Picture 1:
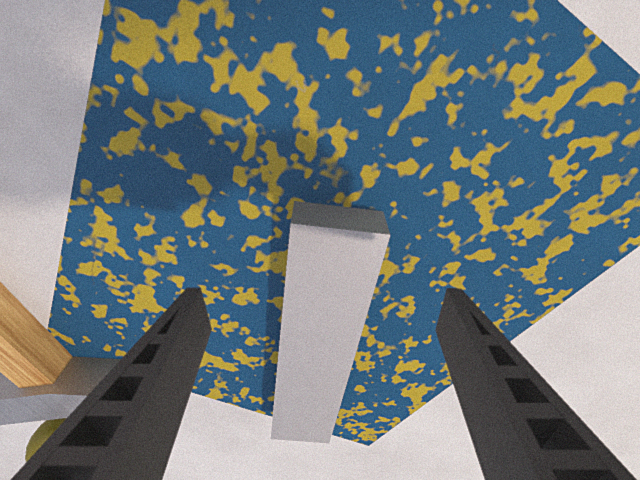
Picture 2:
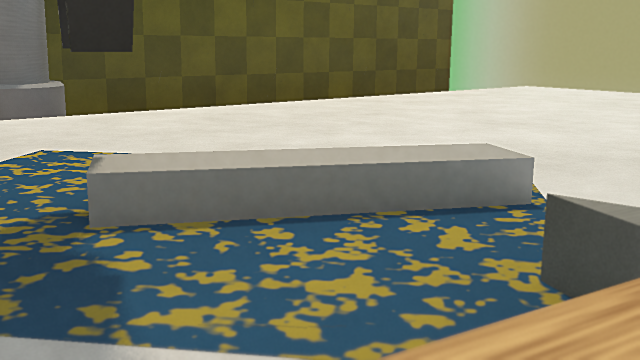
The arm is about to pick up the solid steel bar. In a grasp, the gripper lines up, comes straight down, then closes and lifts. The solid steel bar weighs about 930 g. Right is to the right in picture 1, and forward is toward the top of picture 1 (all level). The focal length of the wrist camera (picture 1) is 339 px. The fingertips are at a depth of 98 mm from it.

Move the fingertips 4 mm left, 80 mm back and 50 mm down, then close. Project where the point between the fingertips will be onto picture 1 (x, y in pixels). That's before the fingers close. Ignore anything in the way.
[315, 348]

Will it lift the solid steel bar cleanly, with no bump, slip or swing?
Yes

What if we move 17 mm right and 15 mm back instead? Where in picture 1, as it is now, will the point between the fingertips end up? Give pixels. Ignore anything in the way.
[376, 343]

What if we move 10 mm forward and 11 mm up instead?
[323, 315]

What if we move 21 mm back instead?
[322, 355]
